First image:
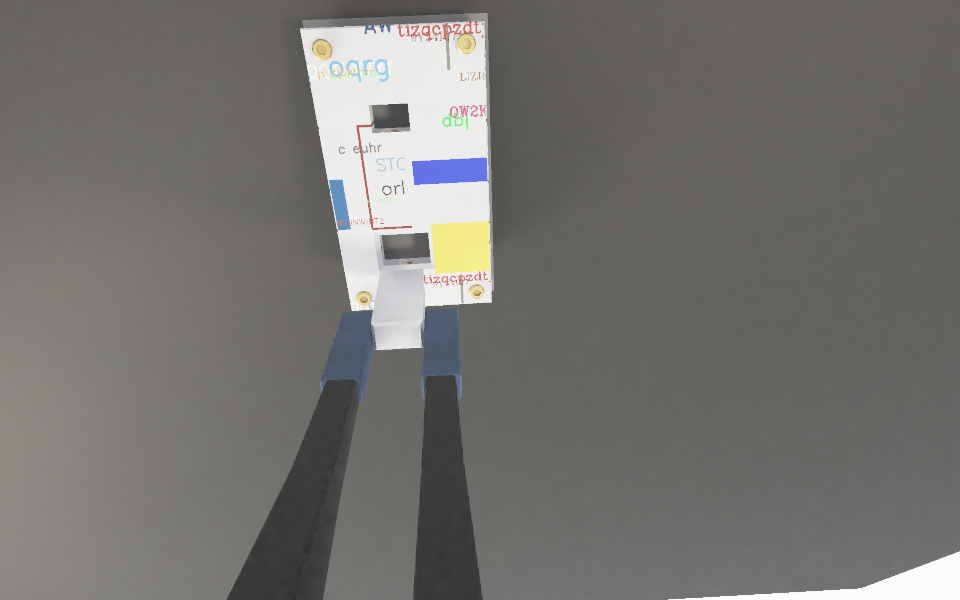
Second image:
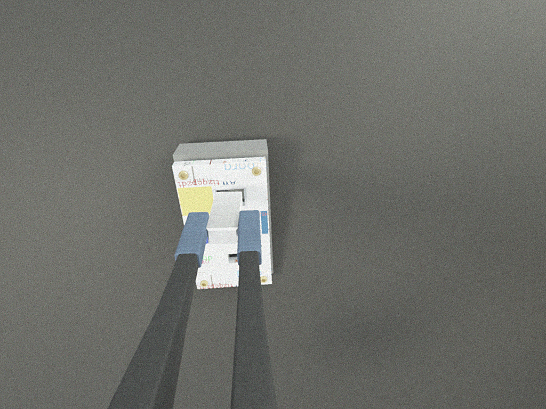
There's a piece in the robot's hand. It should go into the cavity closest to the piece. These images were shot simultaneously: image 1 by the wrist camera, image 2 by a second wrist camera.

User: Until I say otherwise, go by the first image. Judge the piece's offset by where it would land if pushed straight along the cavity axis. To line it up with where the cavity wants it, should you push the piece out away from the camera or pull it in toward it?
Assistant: Pull in
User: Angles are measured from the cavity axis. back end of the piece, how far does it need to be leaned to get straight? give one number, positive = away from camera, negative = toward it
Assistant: +2°
